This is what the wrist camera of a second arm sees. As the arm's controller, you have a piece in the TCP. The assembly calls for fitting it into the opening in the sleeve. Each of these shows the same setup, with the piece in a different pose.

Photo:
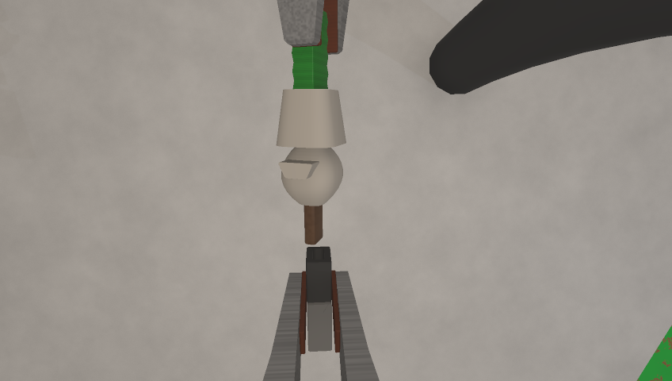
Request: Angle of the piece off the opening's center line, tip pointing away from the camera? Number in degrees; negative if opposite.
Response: 0

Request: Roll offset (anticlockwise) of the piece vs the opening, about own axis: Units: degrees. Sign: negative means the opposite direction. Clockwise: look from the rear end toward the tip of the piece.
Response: -23

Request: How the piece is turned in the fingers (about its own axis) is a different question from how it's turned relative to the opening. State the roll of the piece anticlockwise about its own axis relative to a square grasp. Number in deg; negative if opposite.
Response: 0

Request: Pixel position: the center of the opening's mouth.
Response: (318, 254)

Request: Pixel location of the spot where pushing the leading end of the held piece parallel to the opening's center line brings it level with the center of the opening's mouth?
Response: (314, 250)

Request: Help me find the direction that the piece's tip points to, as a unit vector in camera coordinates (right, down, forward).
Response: [0.00, 0.97, 0.24]

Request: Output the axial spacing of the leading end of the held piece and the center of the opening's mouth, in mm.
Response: 5.4 mm

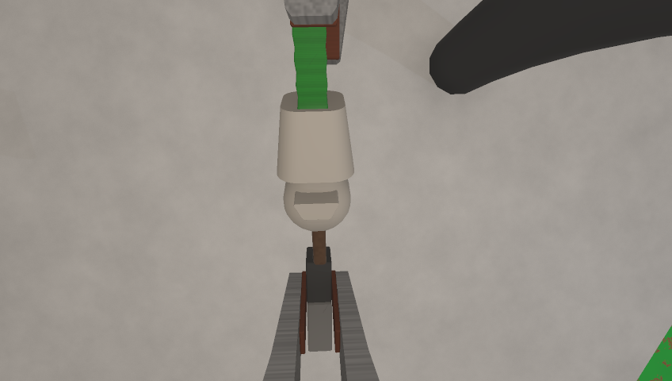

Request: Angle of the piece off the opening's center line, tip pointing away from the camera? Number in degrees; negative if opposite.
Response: 18

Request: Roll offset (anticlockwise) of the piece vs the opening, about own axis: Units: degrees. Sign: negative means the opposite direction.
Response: -1

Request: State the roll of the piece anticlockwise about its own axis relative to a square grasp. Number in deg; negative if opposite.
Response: 5

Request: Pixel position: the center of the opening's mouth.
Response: (318, 254)

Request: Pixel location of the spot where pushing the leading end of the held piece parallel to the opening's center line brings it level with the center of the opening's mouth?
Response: (320, 263)

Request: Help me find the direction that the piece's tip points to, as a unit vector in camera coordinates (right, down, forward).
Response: [0.01, 0.84, 0.54]

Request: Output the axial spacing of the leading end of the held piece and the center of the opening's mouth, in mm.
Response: 4.1 mm

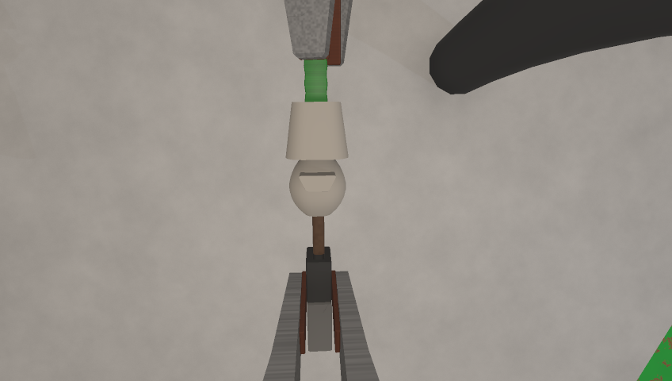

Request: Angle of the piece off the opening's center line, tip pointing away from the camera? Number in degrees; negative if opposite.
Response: 0

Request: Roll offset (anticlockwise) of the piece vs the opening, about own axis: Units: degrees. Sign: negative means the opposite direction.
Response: 0

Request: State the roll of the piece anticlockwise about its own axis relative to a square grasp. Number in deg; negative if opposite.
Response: 17

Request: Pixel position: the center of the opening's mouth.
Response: (318, 254)

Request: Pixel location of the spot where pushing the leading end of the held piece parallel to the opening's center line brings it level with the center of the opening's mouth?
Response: (318, 250)

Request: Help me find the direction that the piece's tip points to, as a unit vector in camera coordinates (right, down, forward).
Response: [0.00, 0.97, 0.25]

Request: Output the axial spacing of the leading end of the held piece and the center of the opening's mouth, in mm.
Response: 0.1 mm

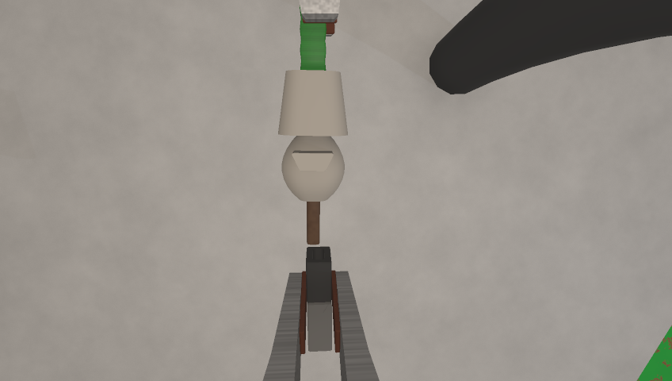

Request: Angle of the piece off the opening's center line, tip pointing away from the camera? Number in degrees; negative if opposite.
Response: -1

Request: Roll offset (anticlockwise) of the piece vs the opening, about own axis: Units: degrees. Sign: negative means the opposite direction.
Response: 0

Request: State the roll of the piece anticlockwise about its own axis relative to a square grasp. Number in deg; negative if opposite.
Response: 0

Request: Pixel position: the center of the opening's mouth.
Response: (318, 254)

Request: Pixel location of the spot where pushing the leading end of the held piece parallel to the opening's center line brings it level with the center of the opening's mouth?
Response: (313, 262)

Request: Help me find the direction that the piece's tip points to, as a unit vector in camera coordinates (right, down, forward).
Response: [-0.02, 0.97, 0.24]

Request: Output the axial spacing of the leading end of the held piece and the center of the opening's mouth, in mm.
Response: 11.6 mm

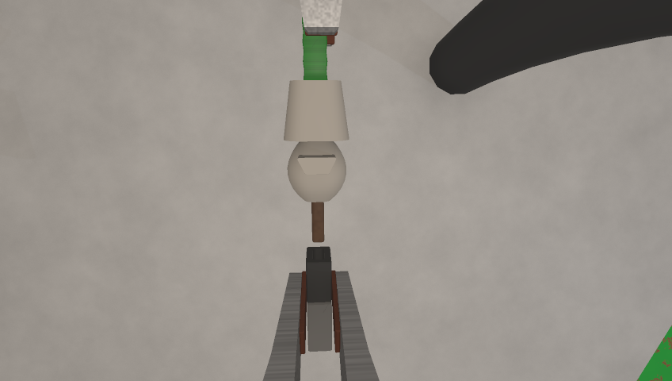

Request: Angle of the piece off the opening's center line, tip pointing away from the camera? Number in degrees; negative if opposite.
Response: 0

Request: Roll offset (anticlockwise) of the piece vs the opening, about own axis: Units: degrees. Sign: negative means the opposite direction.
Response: 0

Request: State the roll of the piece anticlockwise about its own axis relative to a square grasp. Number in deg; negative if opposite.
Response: 0

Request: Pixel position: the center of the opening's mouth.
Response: (318, 254)

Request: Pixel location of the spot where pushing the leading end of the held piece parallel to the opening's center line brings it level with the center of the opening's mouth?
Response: (318, 254)

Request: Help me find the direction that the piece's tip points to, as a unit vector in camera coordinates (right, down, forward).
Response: [0.00, 0.97, 0.25]

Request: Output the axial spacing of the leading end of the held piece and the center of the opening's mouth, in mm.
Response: 8.7 mm

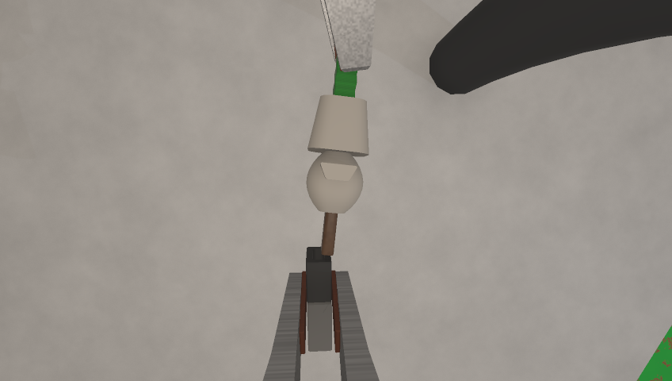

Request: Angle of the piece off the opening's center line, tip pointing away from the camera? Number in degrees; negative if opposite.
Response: -12

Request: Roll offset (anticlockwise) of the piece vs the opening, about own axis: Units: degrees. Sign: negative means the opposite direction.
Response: 0

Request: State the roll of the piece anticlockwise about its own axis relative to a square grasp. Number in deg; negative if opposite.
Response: -3

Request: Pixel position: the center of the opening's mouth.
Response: (318, 254)

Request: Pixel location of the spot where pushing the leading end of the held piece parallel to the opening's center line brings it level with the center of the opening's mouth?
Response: (327, 256)

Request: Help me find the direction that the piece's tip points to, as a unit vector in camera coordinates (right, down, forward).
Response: [-0.10, 0.99, 0.04]

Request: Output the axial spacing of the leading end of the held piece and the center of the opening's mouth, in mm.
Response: 2.3 mm

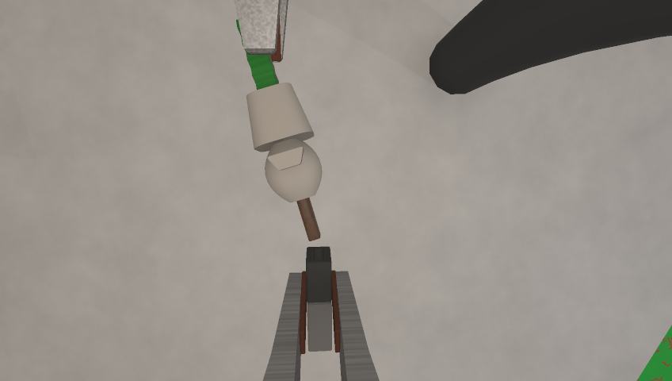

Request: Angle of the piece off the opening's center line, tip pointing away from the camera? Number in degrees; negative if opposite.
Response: -12

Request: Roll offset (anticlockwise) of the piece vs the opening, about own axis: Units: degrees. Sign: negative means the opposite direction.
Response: 0

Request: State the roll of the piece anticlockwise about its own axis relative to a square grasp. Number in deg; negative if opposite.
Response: 2

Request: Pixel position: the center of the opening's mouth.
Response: (318, 254)

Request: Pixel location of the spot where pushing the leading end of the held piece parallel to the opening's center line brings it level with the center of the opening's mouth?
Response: (315, 254)

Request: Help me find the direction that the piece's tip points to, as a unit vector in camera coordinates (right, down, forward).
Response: [0.29, 0.96, 0.05]

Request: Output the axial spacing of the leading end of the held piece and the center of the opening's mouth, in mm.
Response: 8.8 mm

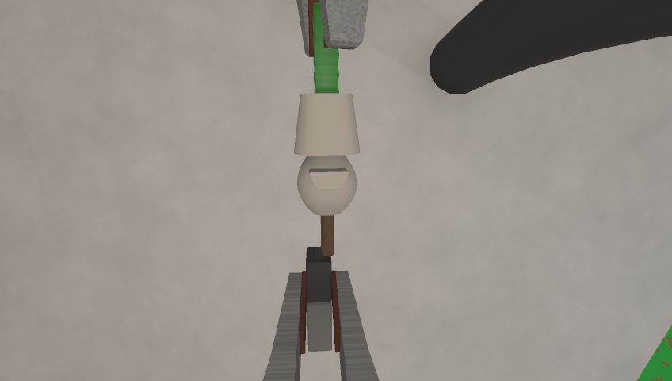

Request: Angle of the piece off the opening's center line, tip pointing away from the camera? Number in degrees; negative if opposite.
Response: 0

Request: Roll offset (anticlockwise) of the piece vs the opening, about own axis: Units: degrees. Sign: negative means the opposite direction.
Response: 1

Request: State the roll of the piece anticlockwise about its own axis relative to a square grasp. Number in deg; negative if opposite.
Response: -16

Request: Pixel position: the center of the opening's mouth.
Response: (318, 254)

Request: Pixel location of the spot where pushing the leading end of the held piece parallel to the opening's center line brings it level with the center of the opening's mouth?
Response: (327, 256)

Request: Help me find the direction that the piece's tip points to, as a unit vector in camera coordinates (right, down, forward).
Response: [0.00, 0.97, 0.25]

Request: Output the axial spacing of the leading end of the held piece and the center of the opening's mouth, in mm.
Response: 3.4 mm
